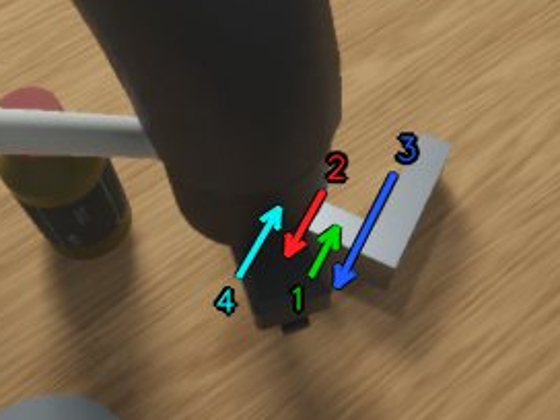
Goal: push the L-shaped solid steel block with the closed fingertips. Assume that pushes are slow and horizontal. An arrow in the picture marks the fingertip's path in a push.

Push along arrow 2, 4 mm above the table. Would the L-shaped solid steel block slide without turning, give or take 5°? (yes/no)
no

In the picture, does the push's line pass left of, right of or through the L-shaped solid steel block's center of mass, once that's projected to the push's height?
Left of it

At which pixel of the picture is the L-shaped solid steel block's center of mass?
(369, 219)

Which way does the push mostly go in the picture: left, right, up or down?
down
